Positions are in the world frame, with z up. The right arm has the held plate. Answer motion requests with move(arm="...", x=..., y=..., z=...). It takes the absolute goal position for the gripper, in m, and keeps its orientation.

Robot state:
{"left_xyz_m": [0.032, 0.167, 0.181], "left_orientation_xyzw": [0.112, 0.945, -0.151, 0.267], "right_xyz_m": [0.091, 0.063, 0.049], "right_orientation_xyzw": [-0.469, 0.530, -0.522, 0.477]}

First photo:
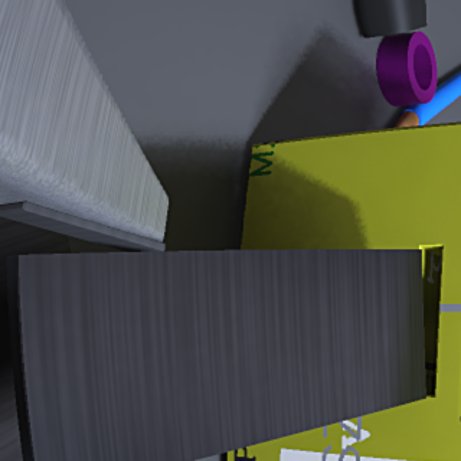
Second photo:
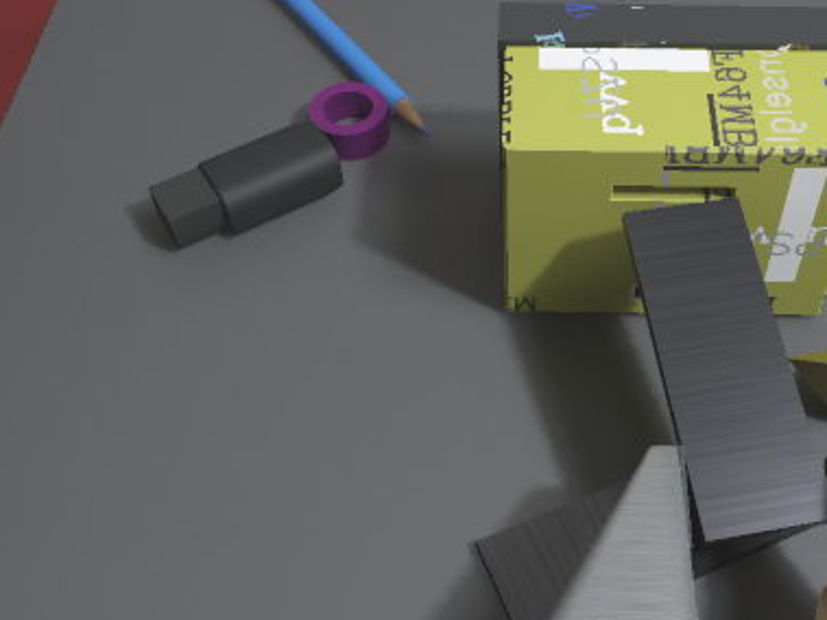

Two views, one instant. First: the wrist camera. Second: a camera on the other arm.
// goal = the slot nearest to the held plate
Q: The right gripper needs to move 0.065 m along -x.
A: move(arm="right", x=0.026, y=0.063, z=0.049)
